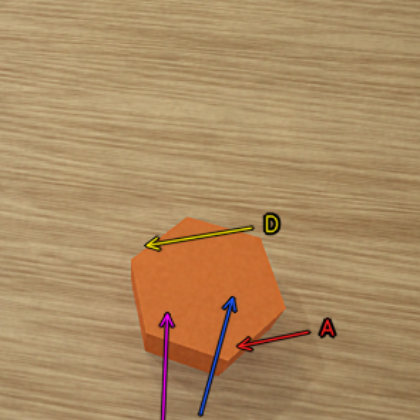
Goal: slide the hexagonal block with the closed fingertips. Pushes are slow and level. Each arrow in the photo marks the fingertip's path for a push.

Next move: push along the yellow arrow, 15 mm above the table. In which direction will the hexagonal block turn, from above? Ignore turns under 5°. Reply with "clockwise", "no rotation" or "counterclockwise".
counterclockwise
